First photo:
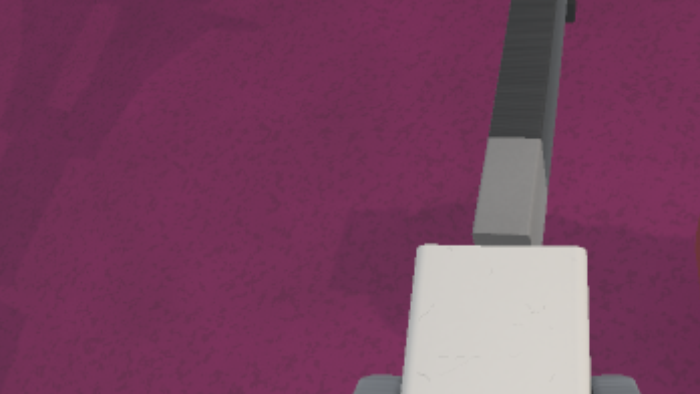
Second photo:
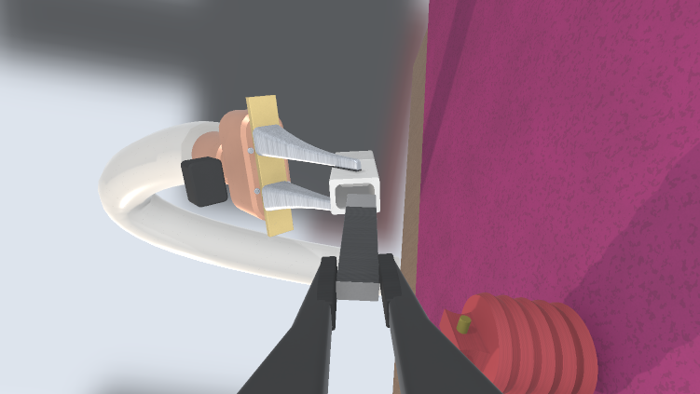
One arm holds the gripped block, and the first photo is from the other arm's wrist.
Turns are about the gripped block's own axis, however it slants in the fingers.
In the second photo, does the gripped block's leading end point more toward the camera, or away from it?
Away
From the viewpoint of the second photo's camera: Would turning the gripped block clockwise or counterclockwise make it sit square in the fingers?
Counterclockwise
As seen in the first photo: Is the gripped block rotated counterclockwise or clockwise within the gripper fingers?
Counterclockwise
